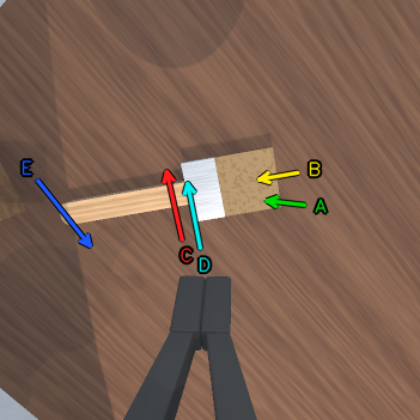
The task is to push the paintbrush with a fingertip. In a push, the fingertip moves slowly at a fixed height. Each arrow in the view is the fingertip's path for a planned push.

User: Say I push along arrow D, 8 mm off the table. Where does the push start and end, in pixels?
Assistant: From (200, 248) to (187, 183)

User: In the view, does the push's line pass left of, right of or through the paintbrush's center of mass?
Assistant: Through it

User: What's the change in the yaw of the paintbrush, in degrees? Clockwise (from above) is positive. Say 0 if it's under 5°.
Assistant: 0
